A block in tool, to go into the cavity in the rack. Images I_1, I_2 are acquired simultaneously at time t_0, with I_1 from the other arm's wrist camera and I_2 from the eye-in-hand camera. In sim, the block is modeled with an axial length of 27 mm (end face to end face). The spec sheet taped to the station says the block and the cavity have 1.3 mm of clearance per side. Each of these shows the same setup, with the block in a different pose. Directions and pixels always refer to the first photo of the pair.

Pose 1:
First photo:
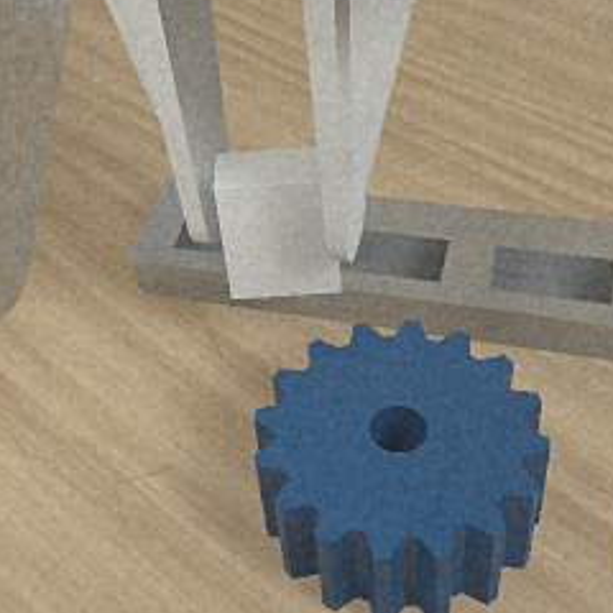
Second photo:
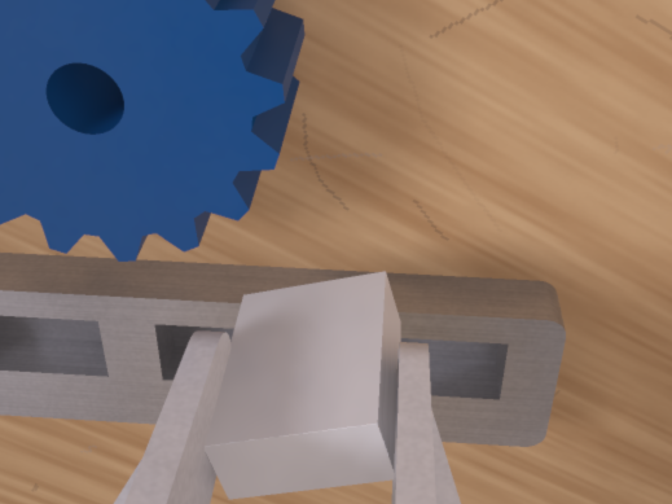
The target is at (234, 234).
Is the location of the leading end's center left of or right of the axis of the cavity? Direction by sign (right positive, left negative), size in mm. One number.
9
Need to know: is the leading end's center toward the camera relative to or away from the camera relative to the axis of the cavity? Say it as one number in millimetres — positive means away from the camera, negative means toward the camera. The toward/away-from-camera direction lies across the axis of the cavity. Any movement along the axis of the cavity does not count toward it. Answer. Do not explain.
-22
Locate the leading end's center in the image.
(286, 278)
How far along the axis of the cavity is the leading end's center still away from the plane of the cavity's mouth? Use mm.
8 mm

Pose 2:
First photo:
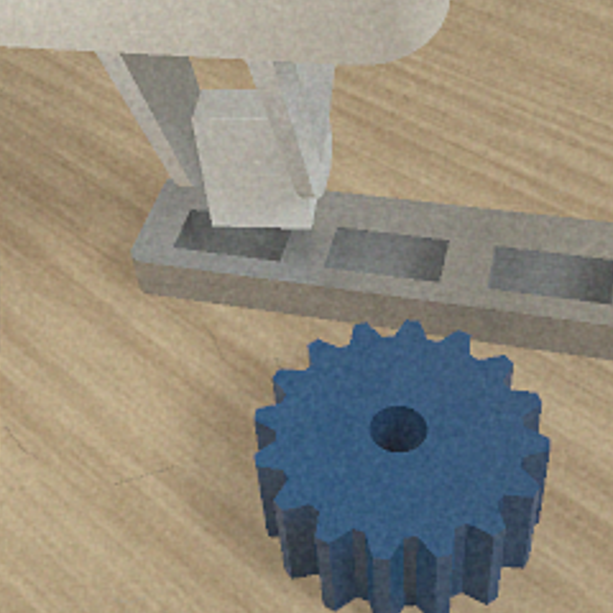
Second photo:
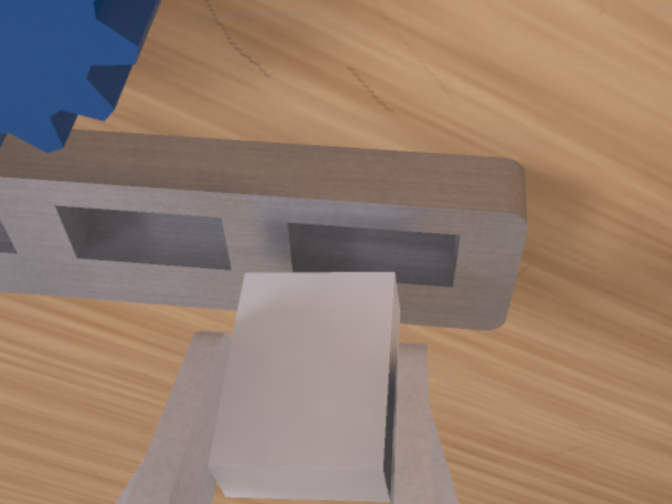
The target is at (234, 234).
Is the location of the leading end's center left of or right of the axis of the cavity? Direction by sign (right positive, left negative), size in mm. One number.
7
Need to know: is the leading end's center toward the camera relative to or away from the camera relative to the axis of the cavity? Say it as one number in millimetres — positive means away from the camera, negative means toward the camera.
0
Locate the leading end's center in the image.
(265, 212)
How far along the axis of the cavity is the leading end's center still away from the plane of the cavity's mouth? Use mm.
5 mm

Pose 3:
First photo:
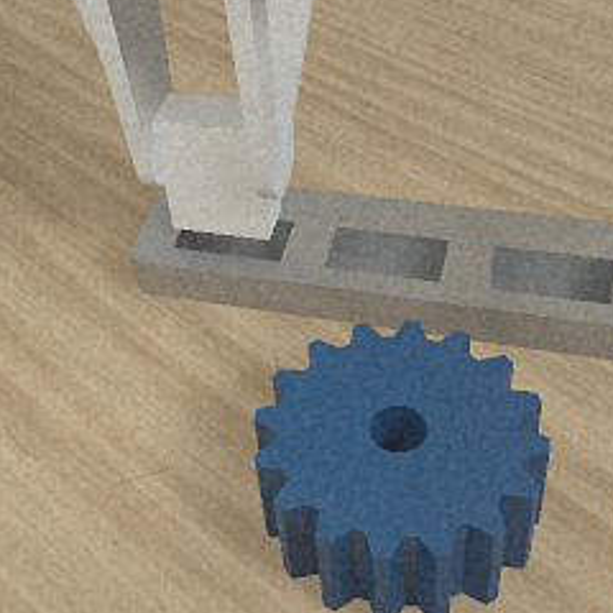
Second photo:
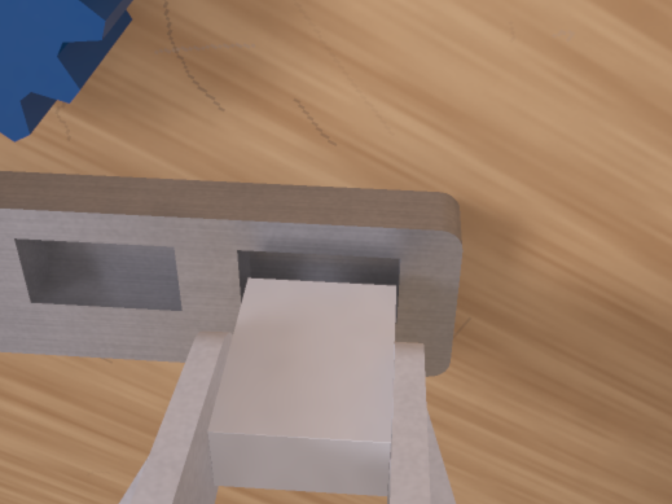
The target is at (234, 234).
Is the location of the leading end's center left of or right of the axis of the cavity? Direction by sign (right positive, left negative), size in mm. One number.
-1
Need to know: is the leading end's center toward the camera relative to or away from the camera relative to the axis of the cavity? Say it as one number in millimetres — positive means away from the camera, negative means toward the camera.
0
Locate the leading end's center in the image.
(227, 218)
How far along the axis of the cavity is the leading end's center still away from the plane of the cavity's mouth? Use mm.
4 mm

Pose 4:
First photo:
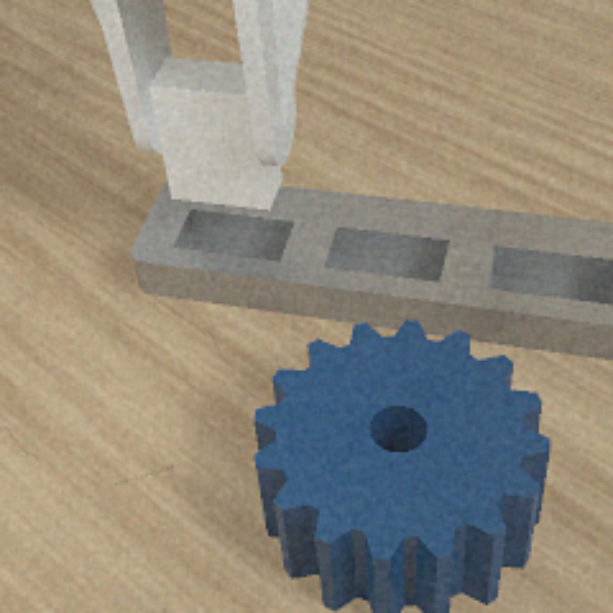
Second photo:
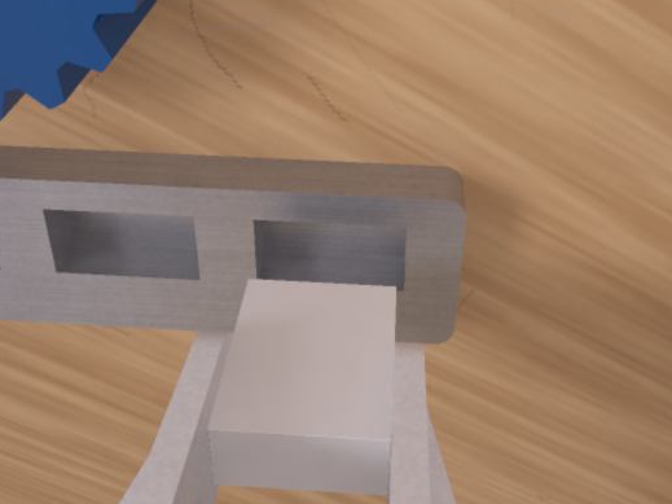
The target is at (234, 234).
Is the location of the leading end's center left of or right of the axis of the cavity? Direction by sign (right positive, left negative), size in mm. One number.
0
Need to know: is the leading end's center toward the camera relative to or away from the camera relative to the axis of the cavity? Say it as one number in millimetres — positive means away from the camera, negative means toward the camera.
0
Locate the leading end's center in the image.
(227, 189)
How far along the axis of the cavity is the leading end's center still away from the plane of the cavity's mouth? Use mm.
12 mm

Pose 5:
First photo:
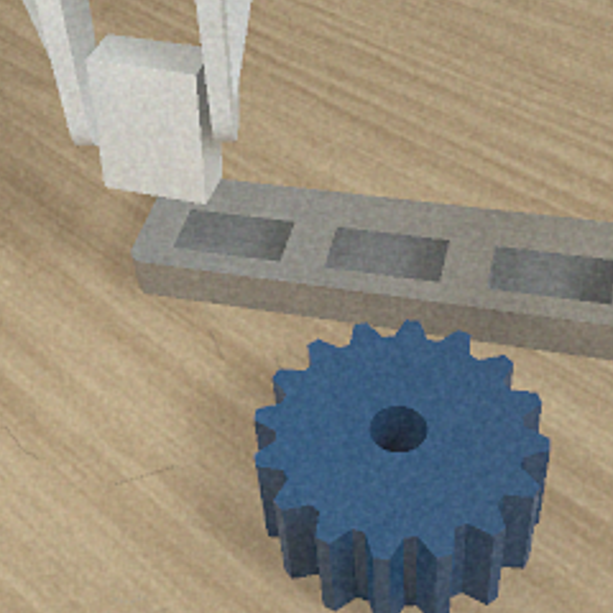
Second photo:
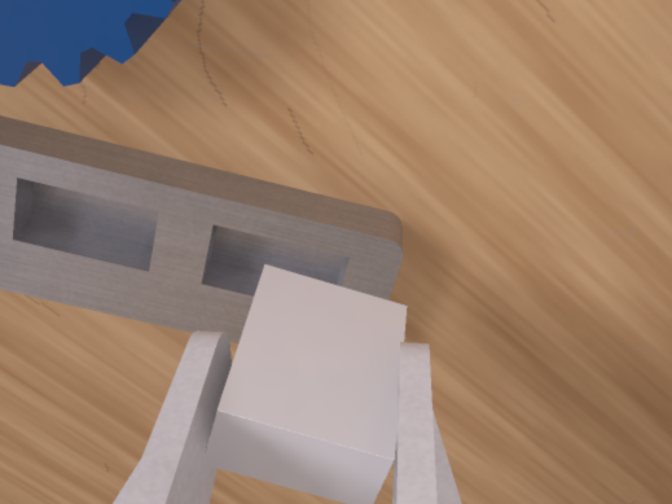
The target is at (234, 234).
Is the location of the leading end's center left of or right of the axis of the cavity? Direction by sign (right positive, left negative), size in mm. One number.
-12
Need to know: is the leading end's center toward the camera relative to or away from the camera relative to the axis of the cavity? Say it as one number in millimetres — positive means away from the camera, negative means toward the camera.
-6
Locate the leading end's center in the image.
(164, 181)
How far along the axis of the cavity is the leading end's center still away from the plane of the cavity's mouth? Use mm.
22 mm

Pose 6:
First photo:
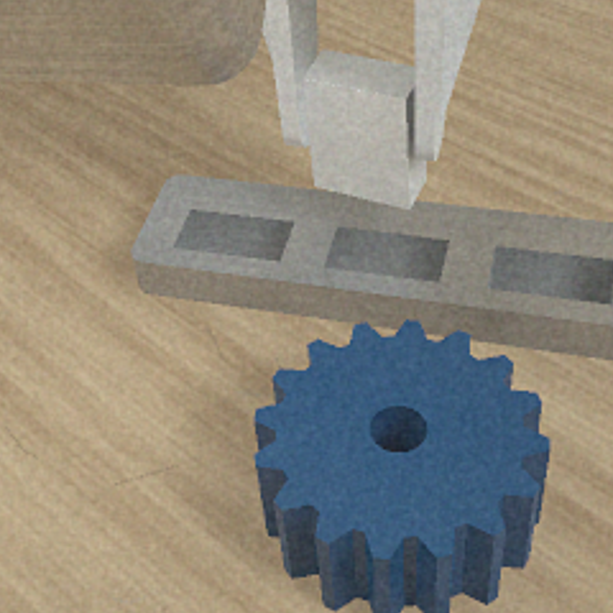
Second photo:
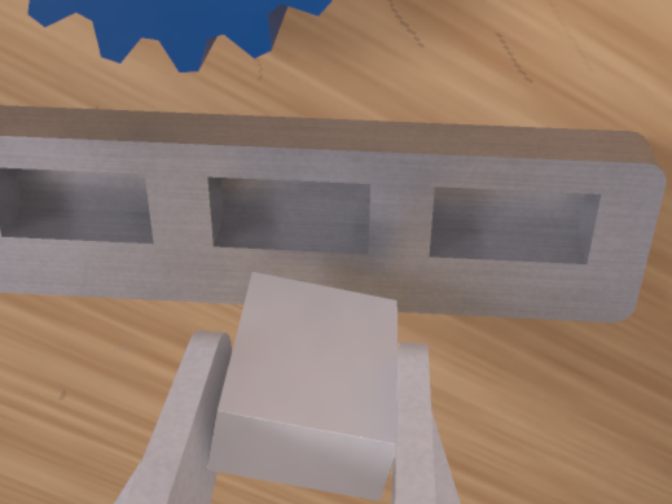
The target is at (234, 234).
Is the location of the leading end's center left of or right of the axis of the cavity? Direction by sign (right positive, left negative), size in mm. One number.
28
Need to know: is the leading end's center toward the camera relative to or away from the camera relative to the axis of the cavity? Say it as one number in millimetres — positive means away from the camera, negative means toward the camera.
1
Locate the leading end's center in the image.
(370, 183)
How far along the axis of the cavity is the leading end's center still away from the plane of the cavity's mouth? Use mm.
10 mm
